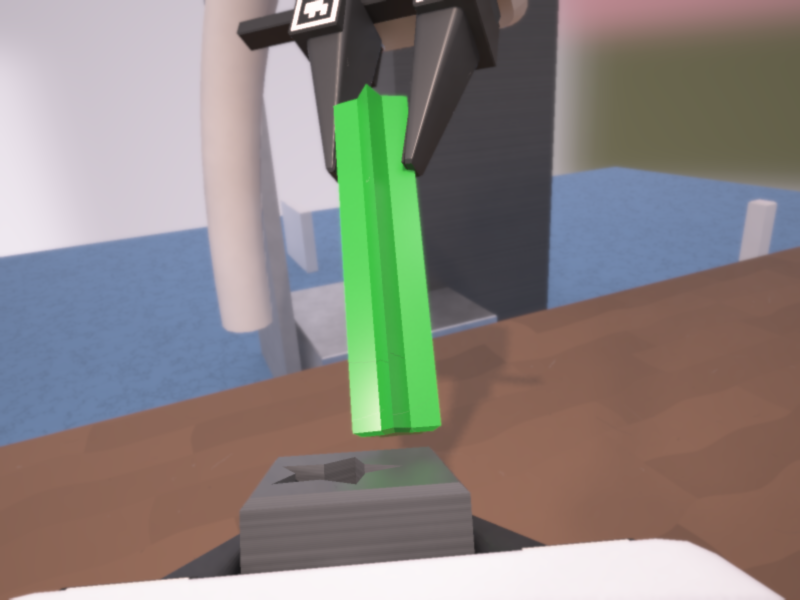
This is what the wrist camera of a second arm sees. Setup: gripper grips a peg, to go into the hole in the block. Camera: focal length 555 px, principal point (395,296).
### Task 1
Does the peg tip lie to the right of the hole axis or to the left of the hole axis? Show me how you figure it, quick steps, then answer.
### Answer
Tip at (398,434), hole at (334,470)
Gap along the axis ≈ 2.9 mm
Pushed straight in, it lands at (399,446)
Its miss has a component of 65.5 px to the right
Scale that way ≈ 4.5 px/mm
Offset = 65.5 / 4.5 = 14.6 mm
Answer: right
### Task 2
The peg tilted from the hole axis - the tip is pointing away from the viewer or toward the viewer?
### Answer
toward
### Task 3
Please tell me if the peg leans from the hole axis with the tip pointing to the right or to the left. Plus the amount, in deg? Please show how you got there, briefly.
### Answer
Tip at (398,434)
50 mm back along its center line: (382,245)
If it were straight, that would be at (387,233)
The difference has a component of 3.5 px to the left
At about 3.81 px/mm, that's 3.5 / 3.81 = 0.9 mm
Its rear end leans asin(0.9 / 50) = 1° that way, so its tip points to the right
Answer: 1 degree right
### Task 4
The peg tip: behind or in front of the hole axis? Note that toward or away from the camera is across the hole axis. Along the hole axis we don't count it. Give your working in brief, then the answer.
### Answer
Tip at (398,434), hole at (334,470)
Gap along the axis ≈ 2.9 mm
Pushed straight in, it lands at (399,446)
Its miss has a component of 19.3 px away from the viewer
Scale that way ≈ 0.84 px/mm
Offset = 19.3 / 0.84 = 23.0 mm
Answer: behind
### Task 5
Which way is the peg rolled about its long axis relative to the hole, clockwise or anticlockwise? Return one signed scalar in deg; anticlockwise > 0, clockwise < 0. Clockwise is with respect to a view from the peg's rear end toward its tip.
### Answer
-27
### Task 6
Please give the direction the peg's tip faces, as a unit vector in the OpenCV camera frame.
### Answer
[0.08, 0.95, -0.29]
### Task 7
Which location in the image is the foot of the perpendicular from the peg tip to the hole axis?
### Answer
(333,455)
